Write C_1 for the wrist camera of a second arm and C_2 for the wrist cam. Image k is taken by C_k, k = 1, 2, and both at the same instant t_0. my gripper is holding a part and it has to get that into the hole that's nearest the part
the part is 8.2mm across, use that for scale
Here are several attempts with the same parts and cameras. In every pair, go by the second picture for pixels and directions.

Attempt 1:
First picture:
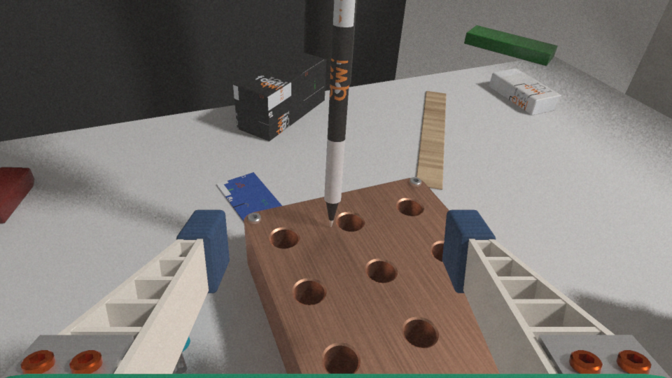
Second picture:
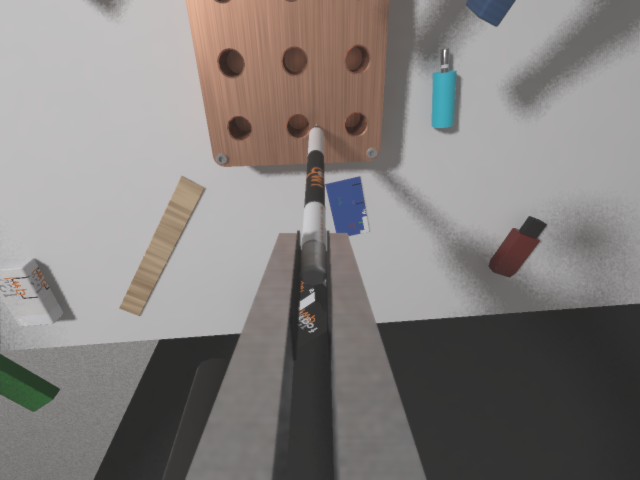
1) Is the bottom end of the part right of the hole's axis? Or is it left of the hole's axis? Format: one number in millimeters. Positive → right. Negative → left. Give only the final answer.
11
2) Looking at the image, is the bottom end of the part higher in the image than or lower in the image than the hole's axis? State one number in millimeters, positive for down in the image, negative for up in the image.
-1
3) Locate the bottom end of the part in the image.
(316, 125)
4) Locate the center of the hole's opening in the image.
(298, 126)
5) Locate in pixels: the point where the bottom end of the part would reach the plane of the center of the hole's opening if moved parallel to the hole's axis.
(316, 124)
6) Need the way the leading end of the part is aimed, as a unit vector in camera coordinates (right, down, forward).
[0.00, -0.60, 0.80]
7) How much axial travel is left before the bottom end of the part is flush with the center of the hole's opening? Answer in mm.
1 mm

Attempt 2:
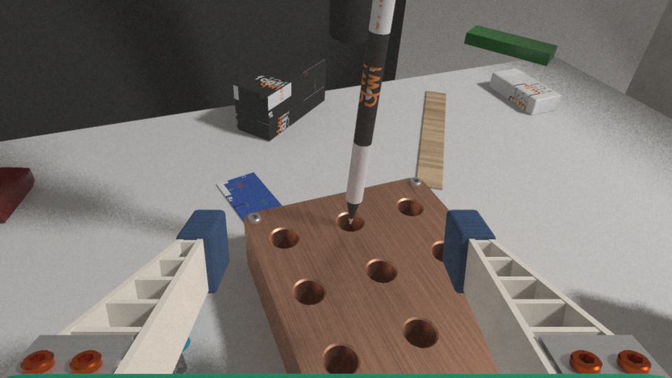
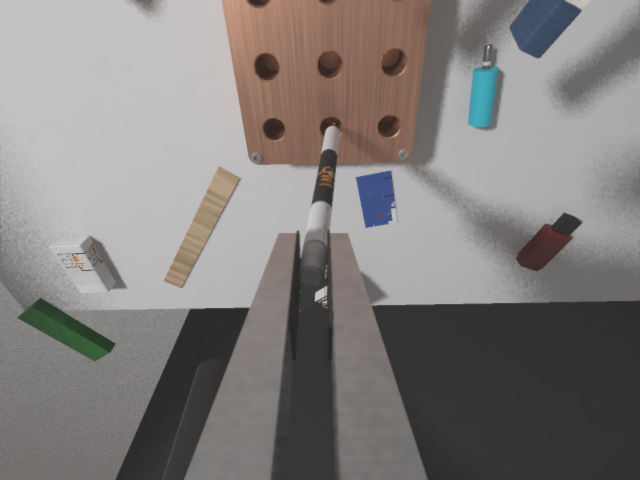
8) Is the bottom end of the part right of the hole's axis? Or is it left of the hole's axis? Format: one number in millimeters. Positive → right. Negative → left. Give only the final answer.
2
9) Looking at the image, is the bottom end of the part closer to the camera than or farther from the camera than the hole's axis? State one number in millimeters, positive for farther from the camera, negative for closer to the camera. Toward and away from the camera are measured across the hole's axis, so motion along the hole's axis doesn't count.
-4
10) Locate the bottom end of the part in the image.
(333, 123)
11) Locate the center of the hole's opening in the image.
(330, 128)
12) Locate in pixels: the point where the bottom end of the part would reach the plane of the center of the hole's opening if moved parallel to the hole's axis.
(333, 122)
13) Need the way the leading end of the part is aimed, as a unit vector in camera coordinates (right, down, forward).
[0.08, -0.60, 0.79]
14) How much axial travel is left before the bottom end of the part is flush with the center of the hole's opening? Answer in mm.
3 mm
